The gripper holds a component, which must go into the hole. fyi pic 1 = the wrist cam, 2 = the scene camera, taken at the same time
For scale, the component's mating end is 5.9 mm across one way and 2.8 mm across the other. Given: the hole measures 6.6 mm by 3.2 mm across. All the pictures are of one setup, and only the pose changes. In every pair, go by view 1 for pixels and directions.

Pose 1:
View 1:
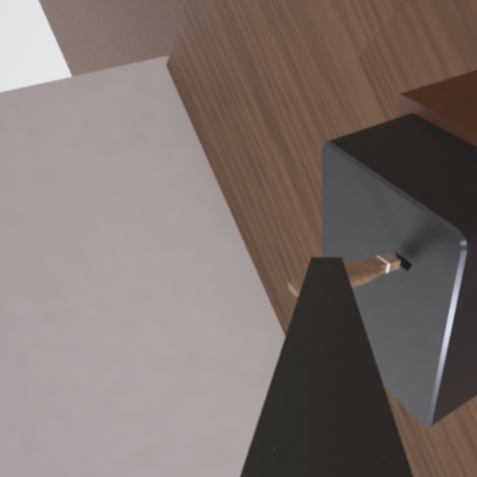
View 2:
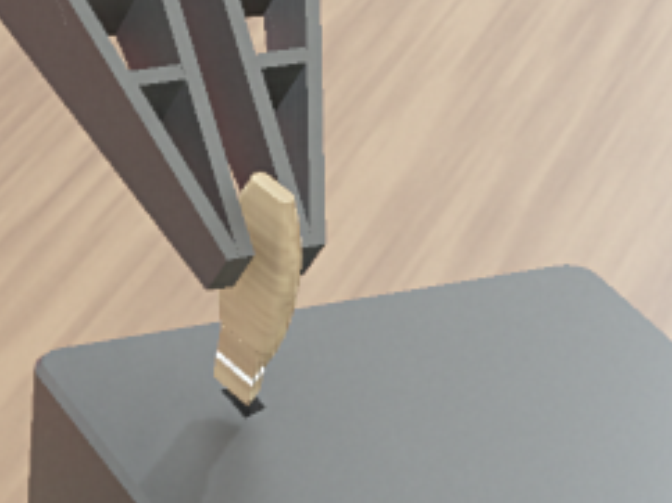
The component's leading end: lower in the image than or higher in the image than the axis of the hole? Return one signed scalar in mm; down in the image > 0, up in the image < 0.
-1
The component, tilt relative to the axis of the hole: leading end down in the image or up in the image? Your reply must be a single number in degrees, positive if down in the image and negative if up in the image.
9
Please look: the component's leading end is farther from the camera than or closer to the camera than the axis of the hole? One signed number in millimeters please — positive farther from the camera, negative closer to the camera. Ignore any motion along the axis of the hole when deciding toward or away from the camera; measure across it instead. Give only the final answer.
-1
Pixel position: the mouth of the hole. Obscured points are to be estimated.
(403, 262)
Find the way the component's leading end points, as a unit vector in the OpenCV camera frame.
[0.91, -0.23, 0.34]

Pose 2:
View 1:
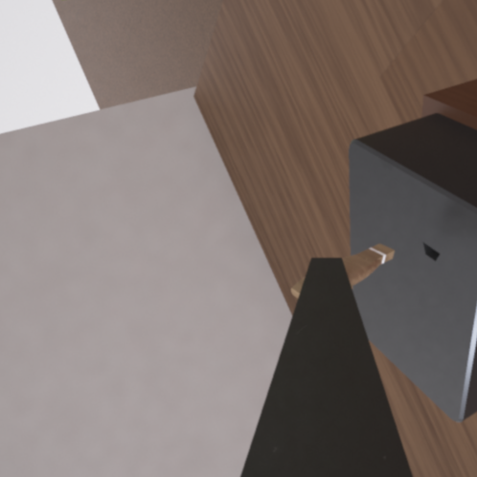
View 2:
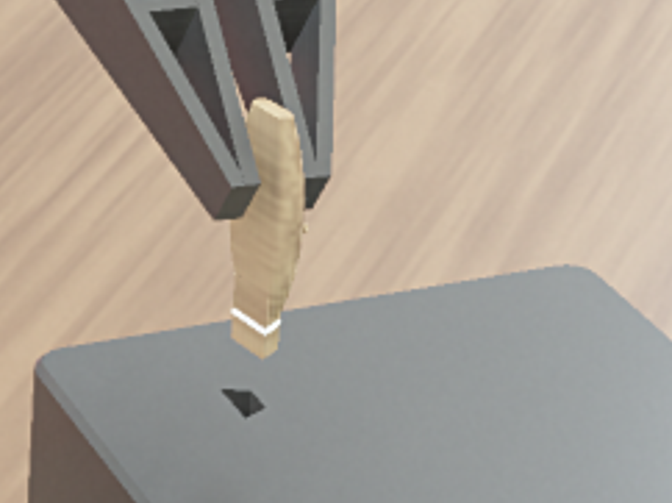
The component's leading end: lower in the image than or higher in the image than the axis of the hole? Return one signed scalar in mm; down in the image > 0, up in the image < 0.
-5
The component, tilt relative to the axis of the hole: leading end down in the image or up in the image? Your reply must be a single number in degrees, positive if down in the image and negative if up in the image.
-2
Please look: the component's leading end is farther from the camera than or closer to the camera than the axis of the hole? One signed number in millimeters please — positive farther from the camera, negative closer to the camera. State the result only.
2
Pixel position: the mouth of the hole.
(431, 252)
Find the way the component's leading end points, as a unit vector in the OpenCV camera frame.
[0.81, -0.37, 0.46]
